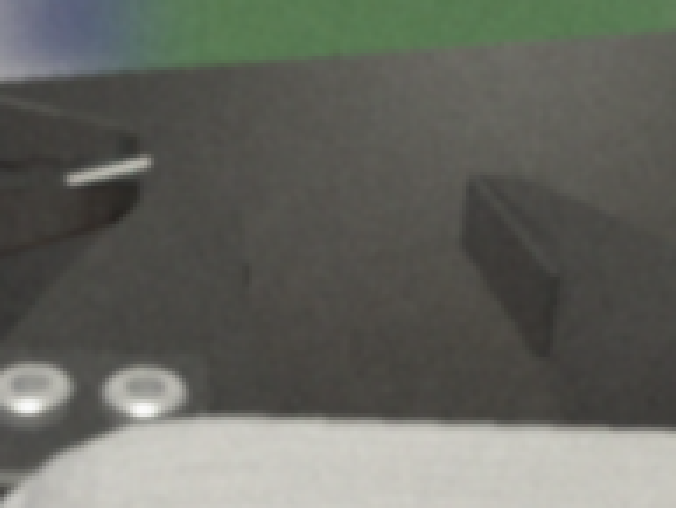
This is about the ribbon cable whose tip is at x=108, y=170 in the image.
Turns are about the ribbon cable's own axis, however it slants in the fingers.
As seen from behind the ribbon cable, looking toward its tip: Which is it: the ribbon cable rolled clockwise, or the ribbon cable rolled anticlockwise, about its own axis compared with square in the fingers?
Clockwise
